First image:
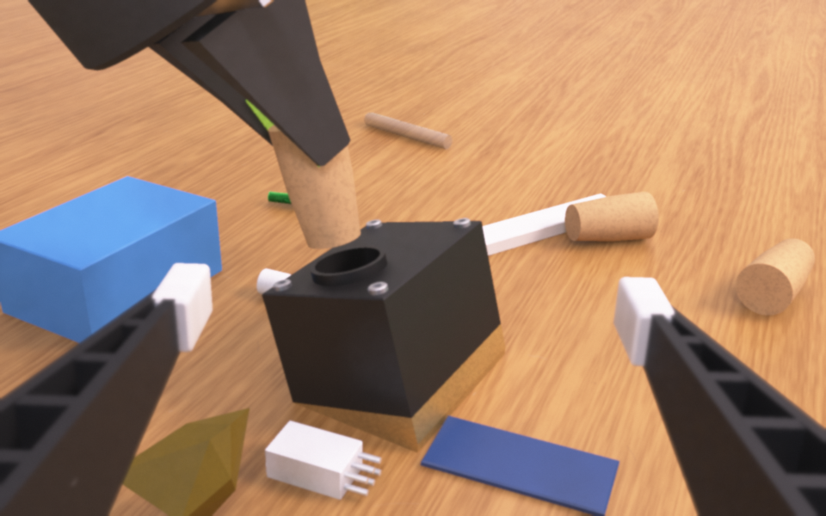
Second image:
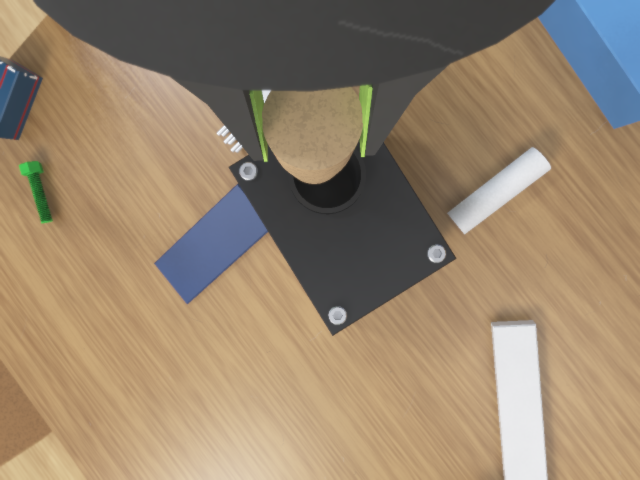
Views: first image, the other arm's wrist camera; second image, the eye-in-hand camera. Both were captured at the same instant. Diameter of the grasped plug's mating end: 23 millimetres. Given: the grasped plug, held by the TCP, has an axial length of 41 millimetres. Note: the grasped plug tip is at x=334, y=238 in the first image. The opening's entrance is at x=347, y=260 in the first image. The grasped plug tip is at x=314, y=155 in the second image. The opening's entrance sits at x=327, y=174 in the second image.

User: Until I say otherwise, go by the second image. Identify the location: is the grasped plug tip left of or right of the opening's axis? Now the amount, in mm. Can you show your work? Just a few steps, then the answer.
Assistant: Tip at x=314, y=155, opening at x=327, y=174
Gap along the axis ≈ 10.5 mm
Pushed straight in, it lands at x=314, y=161
Its miss has a component of 12.7 px left
Scale that way ≈ 2.87 px/mm
Offset = 12.7 / 2.87 = 4.4 mm
Final answer: Left, 4.4 mm
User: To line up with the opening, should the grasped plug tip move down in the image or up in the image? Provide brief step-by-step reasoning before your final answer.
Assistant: Tip at x=314, y=155, opening at x=327, y=174
Gap along the axis ≈ 10.5 mm
Pushed straight in, it lands at x=314, y=161
Its miss has a component of 12.3 px up in the image
Scale that way ≈ 2.85 px/mm
Offset = 12.3 / 2.85 = 4.3 mm
Final answer: Down
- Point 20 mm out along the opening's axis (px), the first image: x=334, y=206
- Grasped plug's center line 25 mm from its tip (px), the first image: x=316, y=169
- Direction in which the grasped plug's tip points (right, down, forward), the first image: [0.20, 0.92, 0.33]
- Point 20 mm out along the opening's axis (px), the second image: x=328, y=163
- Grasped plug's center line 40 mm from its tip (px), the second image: x=312, y=121
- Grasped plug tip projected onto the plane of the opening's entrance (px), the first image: x=341, y=266
